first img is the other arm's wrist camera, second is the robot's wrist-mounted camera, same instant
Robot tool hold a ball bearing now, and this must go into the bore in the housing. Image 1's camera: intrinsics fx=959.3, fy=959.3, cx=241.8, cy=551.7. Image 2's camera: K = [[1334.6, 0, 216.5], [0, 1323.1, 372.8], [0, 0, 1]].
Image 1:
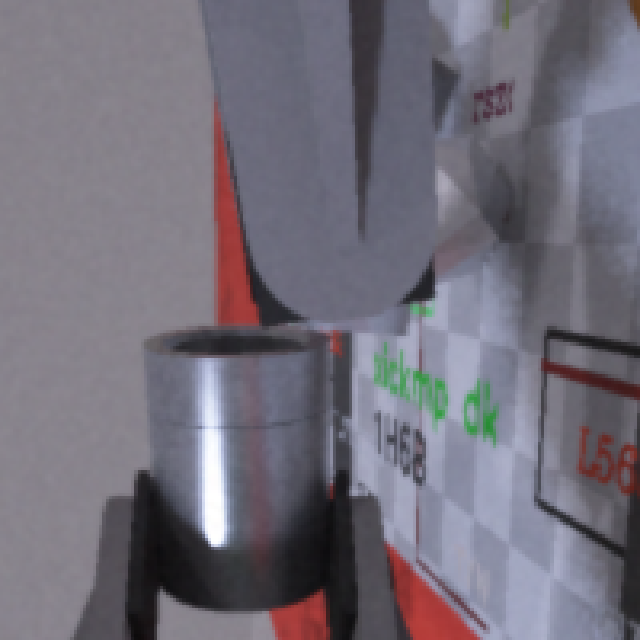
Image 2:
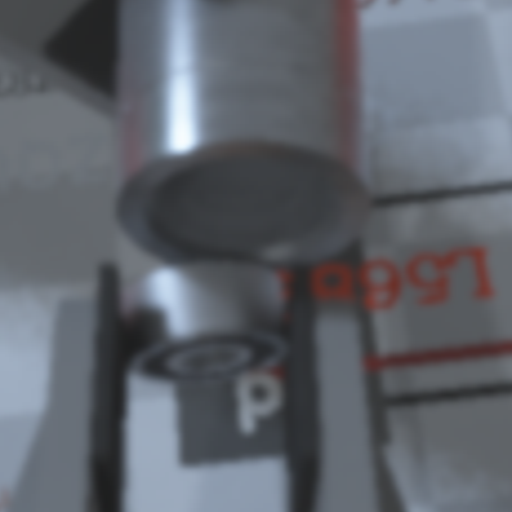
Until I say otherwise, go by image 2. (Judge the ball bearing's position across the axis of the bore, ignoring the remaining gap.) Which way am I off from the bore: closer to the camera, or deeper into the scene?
Deeper into the scene.
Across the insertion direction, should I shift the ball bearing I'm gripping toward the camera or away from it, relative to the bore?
I should shift it toward the camera.
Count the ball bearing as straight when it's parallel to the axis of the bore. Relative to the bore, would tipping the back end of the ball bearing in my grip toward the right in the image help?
No
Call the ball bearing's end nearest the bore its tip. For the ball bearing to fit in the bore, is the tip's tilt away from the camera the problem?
No
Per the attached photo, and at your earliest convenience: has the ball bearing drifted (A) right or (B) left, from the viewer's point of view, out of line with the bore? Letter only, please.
B
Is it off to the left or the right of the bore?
left
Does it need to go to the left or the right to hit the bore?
right
